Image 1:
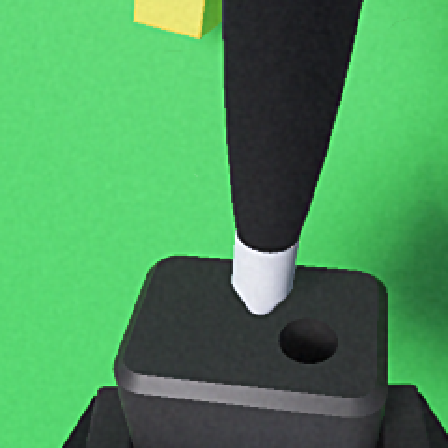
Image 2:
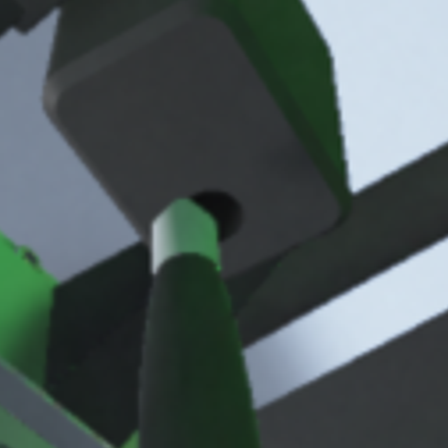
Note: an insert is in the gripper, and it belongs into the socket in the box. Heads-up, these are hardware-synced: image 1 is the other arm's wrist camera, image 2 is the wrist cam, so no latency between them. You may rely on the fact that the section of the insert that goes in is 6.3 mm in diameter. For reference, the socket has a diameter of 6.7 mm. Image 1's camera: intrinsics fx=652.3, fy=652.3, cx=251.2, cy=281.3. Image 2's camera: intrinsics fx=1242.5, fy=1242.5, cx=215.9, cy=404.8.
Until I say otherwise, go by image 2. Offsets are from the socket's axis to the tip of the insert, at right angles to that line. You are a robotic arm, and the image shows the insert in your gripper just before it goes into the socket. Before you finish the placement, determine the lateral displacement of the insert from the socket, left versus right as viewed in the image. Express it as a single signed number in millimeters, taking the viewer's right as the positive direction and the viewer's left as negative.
-3.1 mm
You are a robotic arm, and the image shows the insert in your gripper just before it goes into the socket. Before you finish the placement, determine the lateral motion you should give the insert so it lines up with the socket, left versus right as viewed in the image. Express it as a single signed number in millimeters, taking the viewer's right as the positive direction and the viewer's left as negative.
+3.1 mm
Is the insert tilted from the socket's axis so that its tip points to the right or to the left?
Left
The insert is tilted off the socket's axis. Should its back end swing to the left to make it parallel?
Yes
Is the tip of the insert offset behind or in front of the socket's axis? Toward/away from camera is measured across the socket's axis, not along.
In front
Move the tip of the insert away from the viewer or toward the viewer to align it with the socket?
Away
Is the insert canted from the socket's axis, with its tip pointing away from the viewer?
No
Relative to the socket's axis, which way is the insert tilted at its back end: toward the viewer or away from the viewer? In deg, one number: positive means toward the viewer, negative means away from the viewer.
-3
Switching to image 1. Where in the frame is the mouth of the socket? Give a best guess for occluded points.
[308, 340]
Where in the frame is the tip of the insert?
[260, 305]
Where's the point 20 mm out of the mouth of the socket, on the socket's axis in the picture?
[317, 198]
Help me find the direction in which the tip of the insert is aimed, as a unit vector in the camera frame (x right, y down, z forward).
[-0.06, 0.72, 0.69]
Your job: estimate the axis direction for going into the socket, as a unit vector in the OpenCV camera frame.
[0.02, 0.71, 0.70]
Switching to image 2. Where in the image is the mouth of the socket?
[212, 216]
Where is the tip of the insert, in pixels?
[182, 209]
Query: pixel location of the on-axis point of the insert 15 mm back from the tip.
[189, 311]
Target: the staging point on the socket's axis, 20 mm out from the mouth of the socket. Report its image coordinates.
[211, 340]
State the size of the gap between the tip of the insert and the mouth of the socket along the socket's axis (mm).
5.3
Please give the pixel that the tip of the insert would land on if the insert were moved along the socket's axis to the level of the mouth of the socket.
[183, 180]
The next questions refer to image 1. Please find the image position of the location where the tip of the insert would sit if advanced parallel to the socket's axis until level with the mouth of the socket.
[260, 337]
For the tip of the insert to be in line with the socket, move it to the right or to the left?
Right
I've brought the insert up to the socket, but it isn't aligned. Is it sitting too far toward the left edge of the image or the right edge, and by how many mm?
The left edge, 5.4 mm
